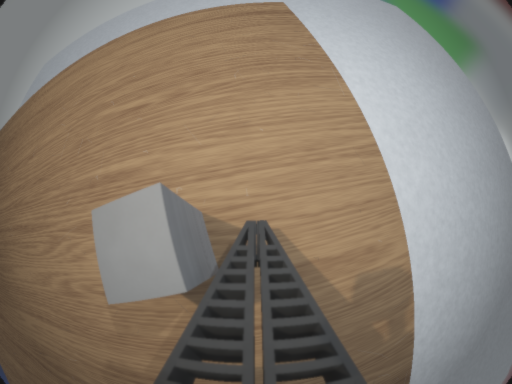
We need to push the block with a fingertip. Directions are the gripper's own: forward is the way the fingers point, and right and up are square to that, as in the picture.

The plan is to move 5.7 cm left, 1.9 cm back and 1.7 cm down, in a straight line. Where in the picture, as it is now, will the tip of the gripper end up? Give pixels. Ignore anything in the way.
(170, 261)

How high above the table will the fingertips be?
1.7 cm

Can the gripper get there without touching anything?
No

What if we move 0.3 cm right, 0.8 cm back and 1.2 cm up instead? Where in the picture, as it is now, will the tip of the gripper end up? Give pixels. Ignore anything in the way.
(261, 217)

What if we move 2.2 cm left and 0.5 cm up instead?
(221, 218)
